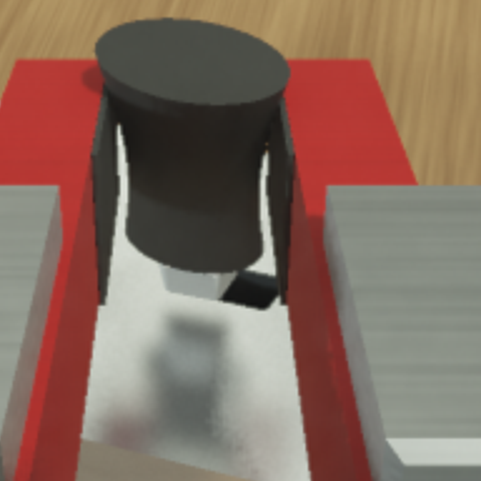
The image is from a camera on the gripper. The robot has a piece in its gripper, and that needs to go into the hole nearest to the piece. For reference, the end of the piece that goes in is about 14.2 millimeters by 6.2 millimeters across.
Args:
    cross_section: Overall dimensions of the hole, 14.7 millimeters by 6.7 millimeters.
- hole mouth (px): (244, 287)
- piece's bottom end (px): (194, 280)
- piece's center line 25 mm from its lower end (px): (193, 221)
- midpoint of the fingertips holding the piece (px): (192, 126)
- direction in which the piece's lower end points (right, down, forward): [0.01, 0.57, 0.82]
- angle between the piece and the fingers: 60°
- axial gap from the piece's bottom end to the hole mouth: 12 mm
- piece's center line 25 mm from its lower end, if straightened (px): (194, 214)
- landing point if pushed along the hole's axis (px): (194, 305)
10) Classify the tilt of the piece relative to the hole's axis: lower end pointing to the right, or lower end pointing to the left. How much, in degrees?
0°
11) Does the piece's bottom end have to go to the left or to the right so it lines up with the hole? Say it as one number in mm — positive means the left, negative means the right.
-9
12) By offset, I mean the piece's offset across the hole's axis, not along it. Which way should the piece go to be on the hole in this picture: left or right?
right
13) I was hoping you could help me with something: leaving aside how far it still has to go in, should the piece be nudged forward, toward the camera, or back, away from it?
back
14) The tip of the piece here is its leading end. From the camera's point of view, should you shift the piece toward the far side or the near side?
The far side
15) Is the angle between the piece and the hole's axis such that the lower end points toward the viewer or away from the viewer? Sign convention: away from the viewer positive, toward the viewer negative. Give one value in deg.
3
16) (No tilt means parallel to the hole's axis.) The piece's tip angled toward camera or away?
away
